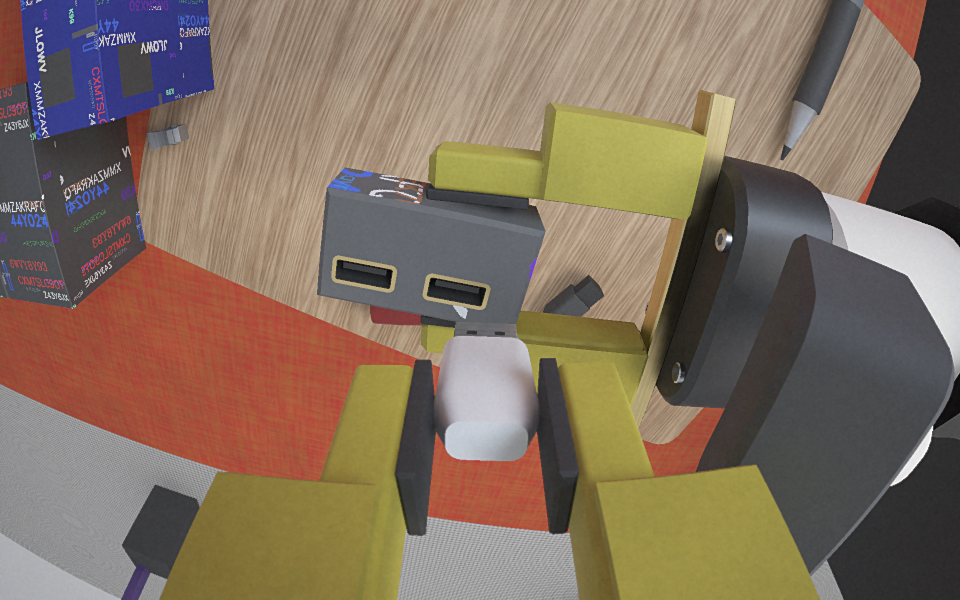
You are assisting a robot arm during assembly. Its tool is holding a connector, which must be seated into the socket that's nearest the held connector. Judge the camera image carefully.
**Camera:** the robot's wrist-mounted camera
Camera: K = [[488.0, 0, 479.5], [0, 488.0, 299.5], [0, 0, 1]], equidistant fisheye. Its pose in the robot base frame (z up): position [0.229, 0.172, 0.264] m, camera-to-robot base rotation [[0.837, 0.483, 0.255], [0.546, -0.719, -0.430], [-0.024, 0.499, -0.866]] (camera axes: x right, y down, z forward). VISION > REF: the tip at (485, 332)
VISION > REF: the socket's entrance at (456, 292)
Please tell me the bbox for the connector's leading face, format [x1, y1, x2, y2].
[455, 321, 515, 344]
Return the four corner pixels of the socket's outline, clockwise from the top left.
(430, 276), (486, 287), (481, 306), (426, 296)
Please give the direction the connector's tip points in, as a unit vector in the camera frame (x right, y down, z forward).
[0.01, -0.30, 0.95]
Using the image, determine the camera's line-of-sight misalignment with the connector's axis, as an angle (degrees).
22°
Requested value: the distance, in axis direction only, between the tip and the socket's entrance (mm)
11.2 mm
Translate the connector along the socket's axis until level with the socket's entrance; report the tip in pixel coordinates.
(483, 304)
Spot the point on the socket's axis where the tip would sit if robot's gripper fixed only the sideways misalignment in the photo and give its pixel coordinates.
(455, 319)
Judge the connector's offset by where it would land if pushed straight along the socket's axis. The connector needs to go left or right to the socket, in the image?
Left
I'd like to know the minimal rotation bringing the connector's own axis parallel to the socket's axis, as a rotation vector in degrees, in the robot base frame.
[10, 8, -1]
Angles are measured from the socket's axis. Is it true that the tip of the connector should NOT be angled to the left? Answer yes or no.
no
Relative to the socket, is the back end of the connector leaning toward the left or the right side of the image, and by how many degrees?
Toward the left side, 2 degrees
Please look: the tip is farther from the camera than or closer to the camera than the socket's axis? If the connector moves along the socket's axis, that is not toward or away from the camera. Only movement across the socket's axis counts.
Farther
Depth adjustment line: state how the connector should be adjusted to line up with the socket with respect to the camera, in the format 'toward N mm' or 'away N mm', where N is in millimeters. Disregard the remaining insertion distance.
toward 3.2 mm
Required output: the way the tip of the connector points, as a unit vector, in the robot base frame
[0.10, -0.19, -0.98]
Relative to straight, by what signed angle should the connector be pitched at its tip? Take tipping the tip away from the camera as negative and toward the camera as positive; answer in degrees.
+13°
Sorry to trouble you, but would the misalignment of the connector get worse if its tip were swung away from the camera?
Yes
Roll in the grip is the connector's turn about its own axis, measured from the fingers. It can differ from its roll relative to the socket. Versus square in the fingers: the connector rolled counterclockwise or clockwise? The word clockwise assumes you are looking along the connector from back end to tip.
Clockwise
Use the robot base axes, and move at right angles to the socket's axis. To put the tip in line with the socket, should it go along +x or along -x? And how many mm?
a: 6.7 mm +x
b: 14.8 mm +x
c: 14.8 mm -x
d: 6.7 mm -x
d
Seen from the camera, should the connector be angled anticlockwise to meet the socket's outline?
No
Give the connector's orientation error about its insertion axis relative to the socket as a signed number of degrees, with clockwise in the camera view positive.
-11°
